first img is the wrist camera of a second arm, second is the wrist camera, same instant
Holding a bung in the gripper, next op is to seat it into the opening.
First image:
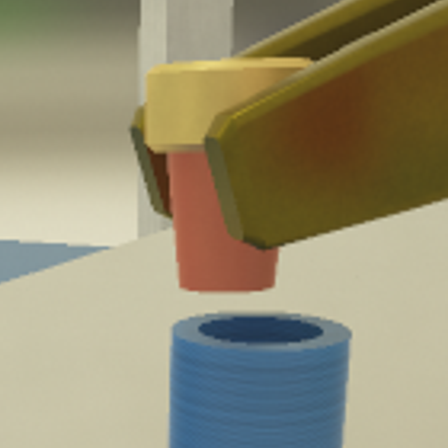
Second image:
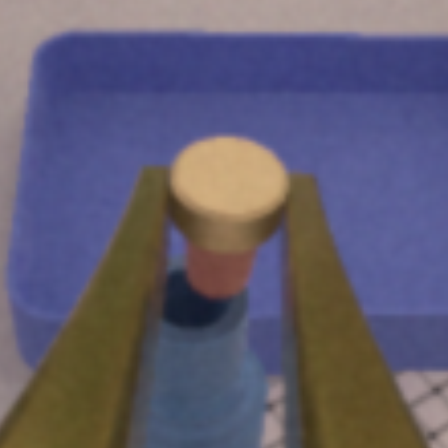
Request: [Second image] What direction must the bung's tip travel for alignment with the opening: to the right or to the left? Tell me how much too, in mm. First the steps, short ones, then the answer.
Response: Bottom at (218, 272), opening at (191, 297)
Gap along the axis ≈ 4.8 mm
Pushed straight in, it lands at (217, 288)
Its miss has a component of 25.6 px to the right
Scale that way ≈ 5.2 px/mm
Offset = 25.6 / 5.2 = 4.9 mm
=> 4.9 mm left

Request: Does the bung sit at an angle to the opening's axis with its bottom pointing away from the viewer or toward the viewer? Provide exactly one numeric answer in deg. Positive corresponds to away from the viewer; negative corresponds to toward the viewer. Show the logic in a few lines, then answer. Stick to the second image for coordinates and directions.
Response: If it were straight, the bung would be seen about 40° from end-on
It's seen about 40° from end-on
Its top leans 40 - 40 = 0°
=> 0

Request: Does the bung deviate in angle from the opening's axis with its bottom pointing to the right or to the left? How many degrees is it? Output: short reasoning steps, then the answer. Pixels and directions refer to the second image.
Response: Bottom at (218, 272)
20 mm back along its center line: (226, 201)
If it were straight, that would be at (221, 201)
The difference has a component of 5.5 px to the right
At about 5.64 px/mm, that's 5.5 / 5.64 = 1.0 mm
Its top leans asin(1.0 / 20) = 3° that way, so its bottom points to the left
=> 3° left

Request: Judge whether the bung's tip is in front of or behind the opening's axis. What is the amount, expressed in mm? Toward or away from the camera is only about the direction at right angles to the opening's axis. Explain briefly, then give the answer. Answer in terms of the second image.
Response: The second image: bottom at (218, 272), opening at (191, 297)
The first image: bottom at (226, 286), opening at (259, 329)
Let g be the gap along the axis, d the offset away from the second image's camera, and s the offset to the right in the second image
s ≈ 4.9 mm
In the second image it looks 4.8 mm out along the axis: 0.62 g + 0.79 d - 0.01 s = 4.8
In the first image it looks 5.4 mm out along the axis: 0.98 g - 0.1 d + 0.2 s = 5.4
Solving: g = 4.8 mm, d = 2.4 mm
=> 2.4 mm behind
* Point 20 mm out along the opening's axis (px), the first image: (267, 166)
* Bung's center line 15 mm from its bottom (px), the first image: (228, 165)
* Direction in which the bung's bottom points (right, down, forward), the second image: [-0.14, 0.68, 0.72]
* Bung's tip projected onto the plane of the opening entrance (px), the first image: (225, 323)

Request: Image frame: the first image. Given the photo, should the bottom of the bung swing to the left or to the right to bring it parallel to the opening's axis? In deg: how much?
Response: 1° left

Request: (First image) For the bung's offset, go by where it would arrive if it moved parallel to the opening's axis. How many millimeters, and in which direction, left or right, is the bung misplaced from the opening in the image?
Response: 4.4 mm, left

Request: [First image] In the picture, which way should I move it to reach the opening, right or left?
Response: right
